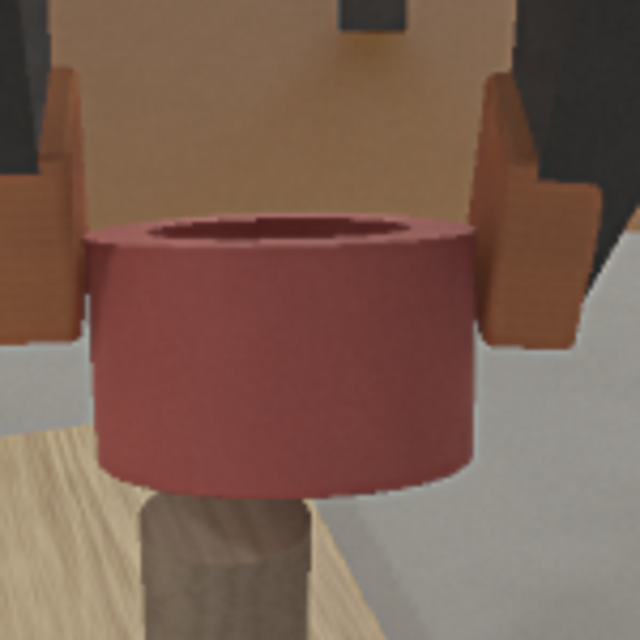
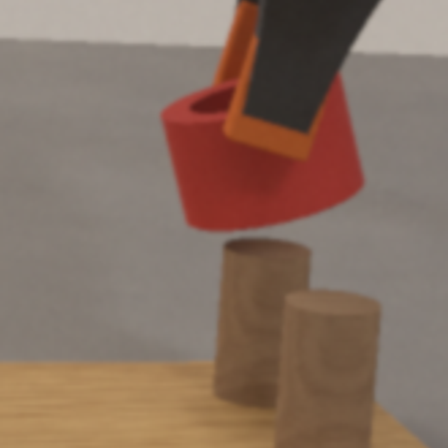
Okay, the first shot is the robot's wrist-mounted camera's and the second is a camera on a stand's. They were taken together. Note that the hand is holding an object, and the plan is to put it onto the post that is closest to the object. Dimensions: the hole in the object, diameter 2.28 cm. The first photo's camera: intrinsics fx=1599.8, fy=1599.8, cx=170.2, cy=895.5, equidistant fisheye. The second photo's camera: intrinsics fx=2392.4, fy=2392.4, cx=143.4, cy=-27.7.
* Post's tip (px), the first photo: (225, 517)
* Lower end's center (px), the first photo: (285, 454)
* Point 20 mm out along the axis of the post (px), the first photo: (222, 322)
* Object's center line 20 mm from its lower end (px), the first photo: (279, 231)
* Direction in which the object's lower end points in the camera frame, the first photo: [0.05, 0.88, 0.48]
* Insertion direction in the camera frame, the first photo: [0.03, 0.70, 0.72]
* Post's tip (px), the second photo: (267, 248)
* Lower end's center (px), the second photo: (275, 201)
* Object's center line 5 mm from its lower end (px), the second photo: (269, 175)
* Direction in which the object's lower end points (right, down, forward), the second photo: [0.23, 0.96, 0.15]
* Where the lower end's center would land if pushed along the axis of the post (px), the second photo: (272, 241)
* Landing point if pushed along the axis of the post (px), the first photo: (284, 524)
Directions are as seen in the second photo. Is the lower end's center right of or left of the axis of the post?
Right
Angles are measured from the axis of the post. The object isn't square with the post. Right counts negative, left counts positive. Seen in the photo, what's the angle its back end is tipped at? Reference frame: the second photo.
17°
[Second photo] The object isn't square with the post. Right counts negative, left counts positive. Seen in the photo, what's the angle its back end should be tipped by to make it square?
-17°
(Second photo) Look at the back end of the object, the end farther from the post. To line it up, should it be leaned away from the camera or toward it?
Away
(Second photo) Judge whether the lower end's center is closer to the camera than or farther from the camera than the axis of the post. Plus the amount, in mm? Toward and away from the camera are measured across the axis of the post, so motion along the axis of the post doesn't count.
Farther, 5.5 mm
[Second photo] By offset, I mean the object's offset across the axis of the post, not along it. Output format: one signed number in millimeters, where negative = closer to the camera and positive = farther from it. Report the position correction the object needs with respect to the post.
-5.5
